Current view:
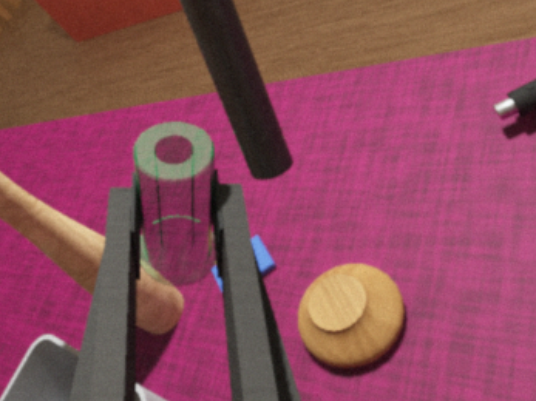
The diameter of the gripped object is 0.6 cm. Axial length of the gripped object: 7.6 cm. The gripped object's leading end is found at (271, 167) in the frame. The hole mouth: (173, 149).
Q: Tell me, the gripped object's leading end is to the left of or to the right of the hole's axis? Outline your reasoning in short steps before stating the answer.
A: Tip at (271, 167), hole at (173, 149)
Gap along the axis ≈ 16.9 mm
Pushed straight in, it lands at (261, 236)
Its miss has a component of 90.9 px to the right
Scale that way ≈ 5.98 px/mm
Offset = 90.9 / 5.98 = 15.2 mm
So: right

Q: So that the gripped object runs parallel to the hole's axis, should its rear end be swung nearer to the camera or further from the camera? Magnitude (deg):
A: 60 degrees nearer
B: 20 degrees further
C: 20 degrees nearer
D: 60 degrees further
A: C

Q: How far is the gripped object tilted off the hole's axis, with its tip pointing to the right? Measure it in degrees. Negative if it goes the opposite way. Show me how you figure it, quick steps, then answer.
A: Tip at (271, 167)
20 mm back along its center line: (219, 35)
If it were straight, that would be at (288, 51)
The difference has a component of 66.7 px to the left
At about 8.59 px/mm, that's 66.7 / 8.59 = 7.8 mm
Its rear end leans asin(7.8 / 20) = 23° that way, so its tip points to the right
So: 23

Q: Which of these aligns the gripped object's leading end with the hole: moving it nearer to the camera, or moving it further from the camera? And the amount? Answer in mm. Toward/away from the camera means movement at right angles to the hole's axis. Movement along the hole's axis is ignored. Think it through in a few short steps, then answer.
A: Tip at (271, 167), hole at (173, 149)
Gap along the axis ≈ 16.9 mm
Pushed straight in, it lands at (261, 236)
Its miss has a component of 83.0 px nearer to the camera
Scale that way ≈ 4.65 px/mm
Offset = 83.0 / 4.65 = 17.8 mm
So: further, 17.8 mm

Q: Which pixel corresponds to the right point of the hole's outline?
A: (193, 150)

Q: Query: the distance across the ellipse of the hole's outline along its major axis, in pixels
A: 40 px

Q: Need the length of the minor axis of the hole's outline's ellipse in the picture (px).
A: 29 px

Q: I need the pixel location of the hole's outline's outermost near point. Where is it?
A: (172, 164)

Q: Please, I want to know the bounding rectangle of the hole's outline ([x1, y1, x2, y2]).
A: [154, 135, 193, 164]

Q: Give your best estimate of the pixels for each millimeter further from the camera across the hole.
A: 4.1

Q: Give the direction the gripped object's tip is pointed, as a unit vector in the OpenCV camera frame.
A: [0.41, 0.82, 0.40]
